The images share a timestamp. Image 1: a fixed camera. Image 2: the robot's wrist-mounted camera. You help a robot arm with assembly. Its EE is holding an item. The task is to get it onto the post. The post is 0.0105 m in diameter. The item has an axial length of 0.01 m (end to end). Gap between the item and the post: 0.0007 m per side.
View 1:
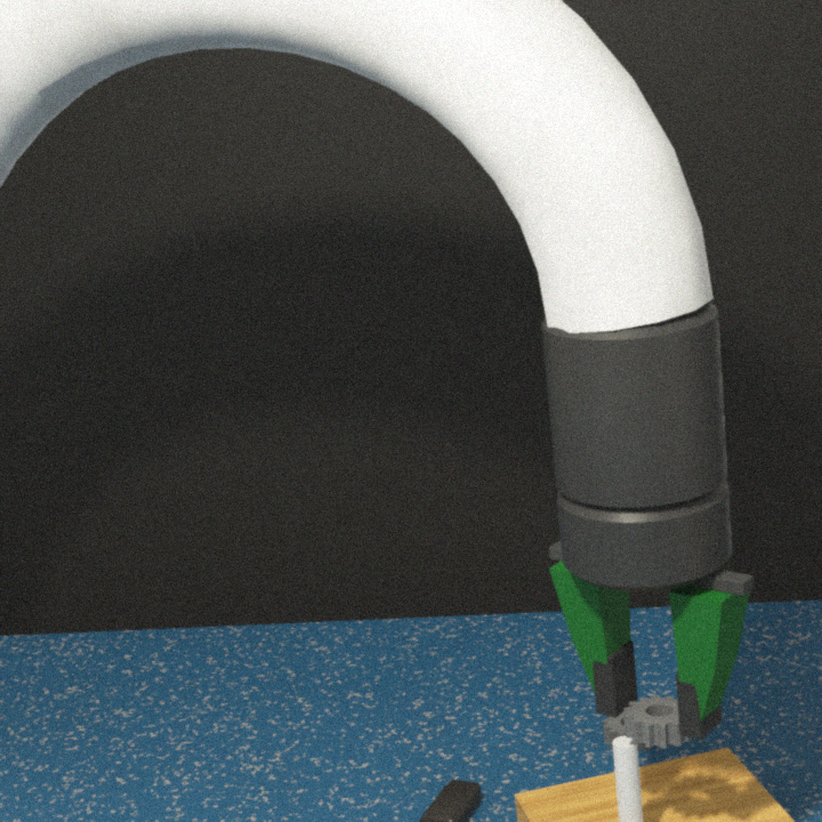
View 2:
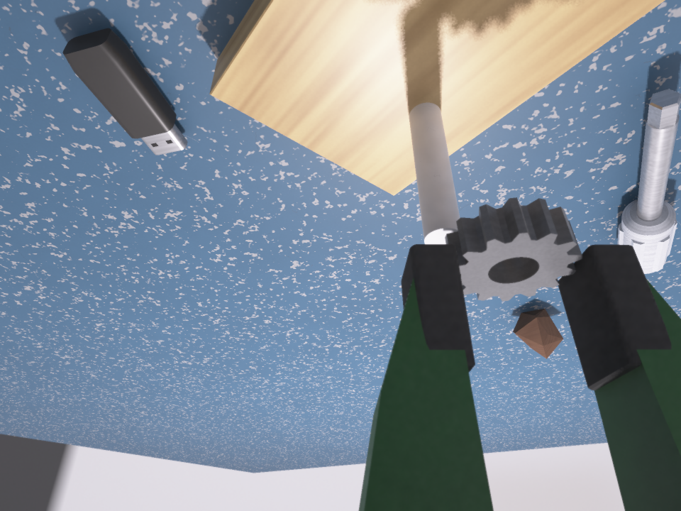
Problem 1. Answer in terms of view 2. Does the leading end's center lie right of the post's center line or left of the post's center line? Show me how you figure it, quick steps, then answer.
Leading end at (504, 237), post at (443, 239)
Gap along the axis ≈ 4.5 mm
Pushed straight on, it lands at (501, 222)
Its miss has a component of 59.6 px right
Scale that way ≈ 3.92 px/mm
Offset = 59.6 / 3.92 = 15.2 mm
Answer: right

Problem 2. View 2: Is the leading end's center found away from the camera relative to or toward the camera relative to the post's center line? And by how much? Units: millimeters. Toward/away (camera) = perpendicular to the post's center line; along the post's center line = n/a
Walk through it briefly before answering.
View 2: leading end at (504, 237), post at (443, 239)
View 1: leading end at (660, 732), post at (624, 742)
Let g be the gap along the axis, d the offset away from view 2's camera, and s the offset to the right in view 2
s ≈ 15.2 mm
In view 2 it looks 1.9 mm out along the axis: 0.84 g + 0.54 d - 0.04 s = 1.9
In view 1 it looks 3.4 mm out along the axis: 0.87 g - 0.47 d - 0.11 s = 3.4
Solving: g = 4.5 mm, d = -2.4 mm
Answer: toward, 2.4 mm

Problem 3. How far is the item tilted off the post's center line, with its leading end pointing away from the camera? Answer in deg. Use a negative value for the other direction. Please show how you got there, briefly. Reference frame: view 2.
Leading end at (504, 237)
10 mm back along its center line: (513, 270)
If it were straight, that would be at (512, 271)
The difference has a component of 0.9 px toward the camera
At about 1.95 px/mm, that's 0.9 / 1.95 = 0.5 mm
Its tail end leans asin(0.5 / 10) = 3° that way, so its leading end points away from the camera
Answer: 3
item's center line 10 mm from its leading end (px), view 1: (659, 710)
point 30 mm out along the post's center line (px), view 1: (619, 678)
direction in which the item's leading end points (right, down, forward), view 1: [0.08, 0.97, 0.25]
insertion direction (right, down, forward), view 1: [0.11, 0.95, 0.28]
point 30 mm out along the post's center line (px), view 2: (459, 344)
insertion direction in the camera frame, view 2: [0.00, -0.85, 0.53]
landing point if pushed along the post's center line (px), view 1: (661, 741)
